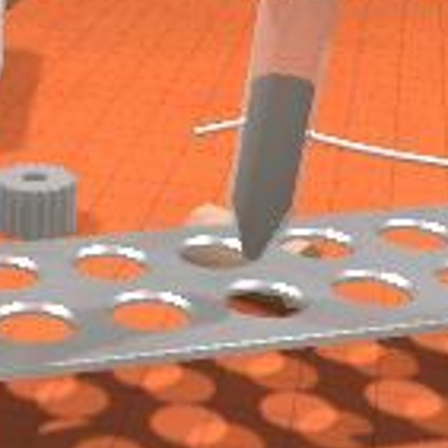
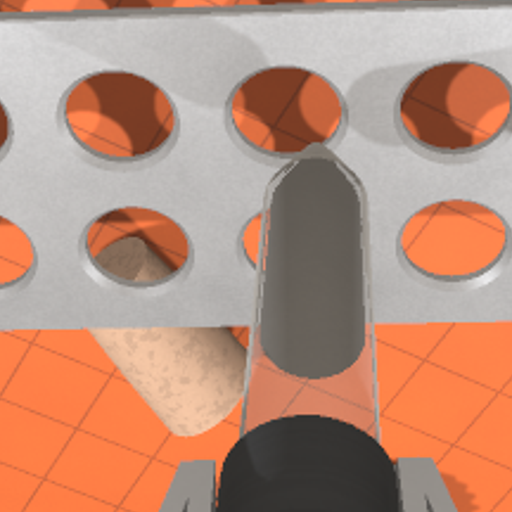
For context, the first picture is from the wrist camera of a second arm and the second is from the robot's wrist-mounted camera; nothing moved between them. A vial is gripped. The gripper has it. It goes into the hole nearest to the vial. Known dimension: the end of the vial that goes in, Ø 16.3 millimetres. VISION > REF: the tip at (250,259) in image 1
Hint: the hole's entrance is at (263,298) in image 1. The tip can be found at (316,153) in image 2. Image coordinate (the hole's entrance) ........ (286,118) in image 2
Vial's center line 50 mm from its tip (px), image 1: (288,60)
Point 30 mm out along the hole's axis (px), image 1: (279,184)
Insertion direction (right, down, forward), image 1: [-0.01, 0.86, 0.51]
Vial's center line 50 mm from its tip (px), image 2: (311,367)
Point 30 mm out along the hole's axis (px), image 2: (279,235)
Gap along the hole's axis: 11.6 mm
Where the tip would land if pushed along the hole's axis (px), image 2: (317,111)
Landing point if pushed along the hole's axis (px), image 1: (245,302)
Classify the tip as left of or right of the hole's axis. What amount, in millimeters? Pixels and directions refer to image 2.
Right, 5.5 mm
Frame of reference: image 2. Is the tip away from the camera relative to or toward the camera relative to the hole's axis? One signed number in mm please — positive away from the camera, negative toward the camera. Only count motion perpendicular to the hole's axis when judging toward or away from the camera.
-1.6
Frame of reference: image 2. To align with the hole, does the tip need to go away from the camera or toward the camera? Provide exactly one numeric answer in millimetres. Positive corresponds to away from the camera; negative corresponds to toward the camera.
1.6
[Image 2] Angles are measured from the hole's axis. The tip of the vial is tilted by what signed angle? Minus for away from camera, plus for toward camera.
-6°
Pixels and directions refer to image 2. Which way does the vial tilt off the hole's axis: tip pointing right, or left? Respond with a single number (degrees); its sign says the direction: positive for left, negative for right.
0
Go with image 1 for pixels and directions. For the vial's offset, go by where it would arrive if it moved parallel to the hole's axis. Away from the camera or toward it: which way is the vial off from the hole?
toward
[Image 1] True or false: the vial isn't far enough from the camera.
True
